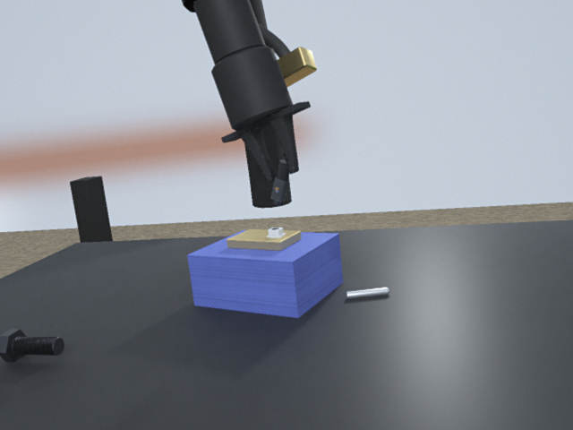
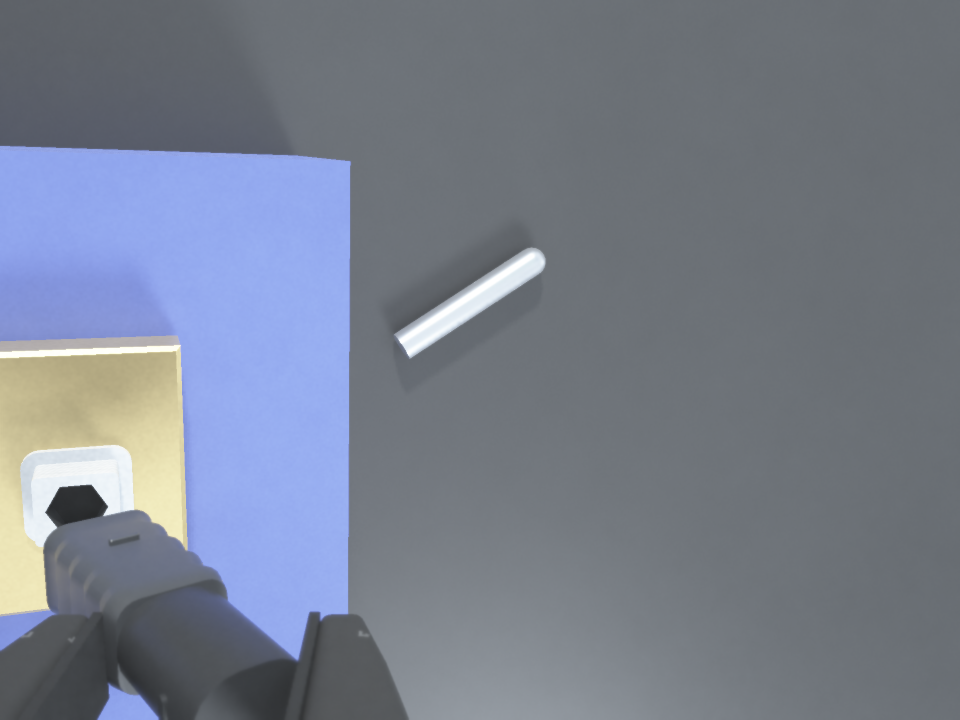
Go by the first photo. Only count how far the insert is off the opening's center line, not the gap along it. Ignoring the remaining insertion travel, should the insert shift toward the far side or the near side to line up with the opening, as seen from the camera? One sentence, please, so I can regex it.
It should shift toward the near side.
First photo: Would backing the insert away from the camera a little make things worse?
Yes
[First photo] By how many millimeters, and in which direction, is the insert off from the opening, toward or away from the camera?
2.5 mm away from the camera
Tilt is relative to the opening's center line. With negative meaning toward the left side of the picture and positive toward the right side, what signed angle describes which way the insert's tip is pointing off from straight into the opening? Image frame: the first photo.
-17°
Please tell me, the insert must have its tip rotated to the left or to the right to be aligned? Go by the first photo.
To the right.
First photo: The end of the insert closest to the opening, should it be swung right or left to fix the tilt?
It should be swung right.
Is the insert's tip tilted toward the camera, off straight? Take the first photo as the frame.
No.
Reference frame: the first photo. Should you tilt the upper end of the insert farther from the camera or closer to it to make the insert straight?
farther
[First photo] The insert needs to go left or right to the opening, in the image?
Left
